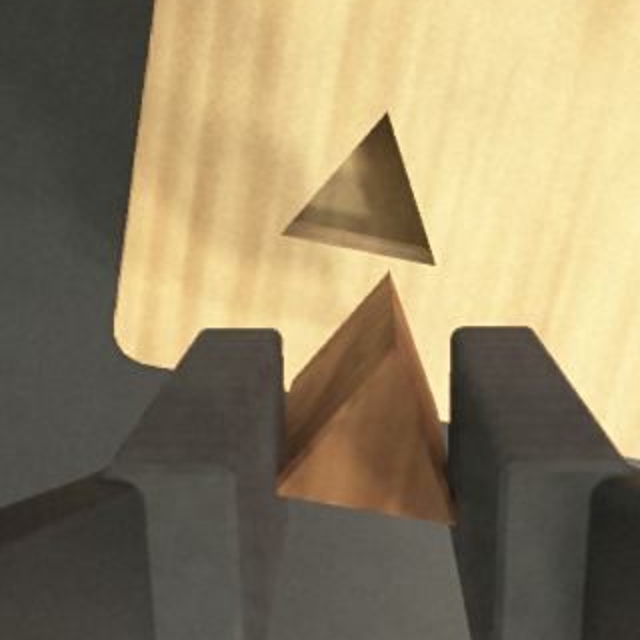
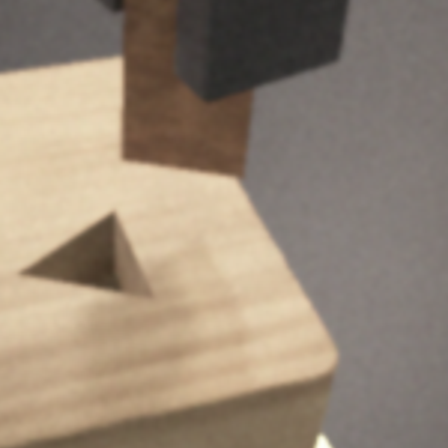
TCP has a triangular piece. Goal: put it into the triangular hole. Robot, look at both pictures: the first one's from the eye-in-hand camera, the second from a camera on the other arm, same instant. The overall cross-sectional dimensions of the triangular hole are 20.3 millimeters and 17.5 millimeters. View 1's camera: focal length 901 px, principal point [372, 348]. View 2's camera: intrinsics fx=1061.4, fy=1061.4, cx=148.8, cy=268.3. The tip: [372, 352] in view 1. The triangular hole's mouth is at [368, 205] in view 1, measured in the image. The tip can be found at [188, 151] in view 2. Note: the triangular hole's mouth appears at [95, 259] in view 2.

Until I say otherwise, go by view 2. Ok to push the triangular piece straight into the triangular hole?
No. Shift the triangular piece 12.6 mm left and 7.9 mm closer to the camera. Then slide it straight in.

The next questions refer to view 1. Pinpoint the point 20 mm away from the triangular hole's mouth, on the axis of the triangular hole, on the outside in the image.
[368, 232]

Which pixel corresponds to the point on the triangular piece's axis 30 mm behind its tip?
[374, 458]

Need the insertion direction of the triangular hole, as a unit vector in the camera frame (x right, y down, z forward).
[0.00, -0.29, 0.96]

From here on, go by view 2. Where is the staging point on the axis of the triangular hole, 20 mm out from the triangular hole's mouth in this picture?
[95, 146]

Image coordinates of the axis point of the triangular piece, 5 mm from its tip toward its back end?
[190, 122]

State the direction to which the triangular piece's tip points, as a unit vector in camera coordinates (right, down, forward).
[-0.03, 0.73, 0.68]

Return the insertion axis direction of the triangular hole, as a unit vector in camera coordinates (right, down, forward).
[-0.03, 0.73, 0.68]

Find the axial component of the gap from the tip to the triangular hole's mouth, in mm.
13.9 mm

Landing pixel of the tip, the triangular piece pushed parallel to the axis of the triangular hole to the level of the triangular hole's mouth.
[182, 226]

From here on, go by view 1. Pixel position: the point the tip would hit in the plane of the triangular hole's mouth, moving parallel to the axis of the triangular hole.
[372, 320]
